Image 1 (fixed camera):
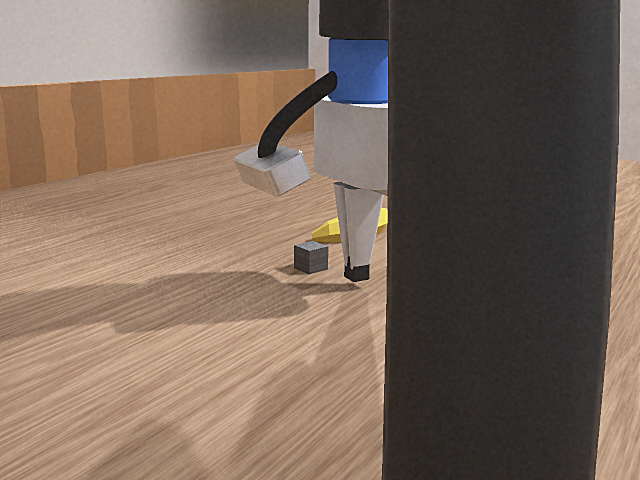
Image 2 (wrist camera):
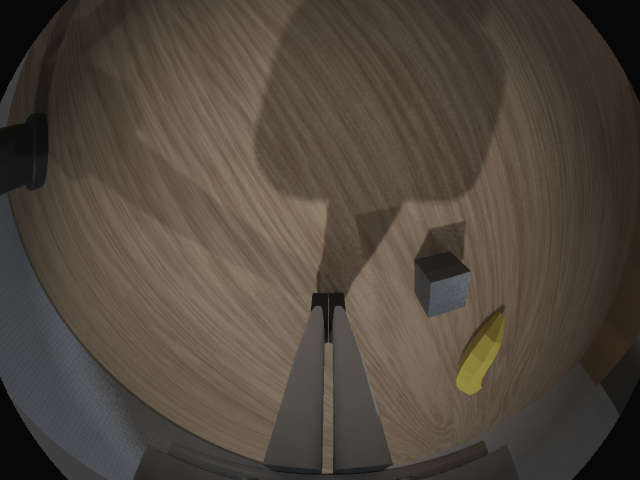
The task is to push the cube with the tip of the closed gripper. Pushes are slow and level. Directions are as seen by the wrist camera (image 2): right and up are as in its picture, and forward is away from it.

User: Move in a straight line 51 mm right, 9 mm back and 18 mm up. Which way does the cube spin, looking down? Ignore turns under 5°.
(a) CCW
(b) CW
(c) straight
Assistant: b

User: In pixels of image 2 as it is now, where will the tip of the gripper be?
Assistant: [425, 271]

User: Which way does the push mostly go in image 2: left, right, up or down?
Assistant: right

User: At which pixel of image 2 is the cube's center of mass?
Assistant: [440, 283]
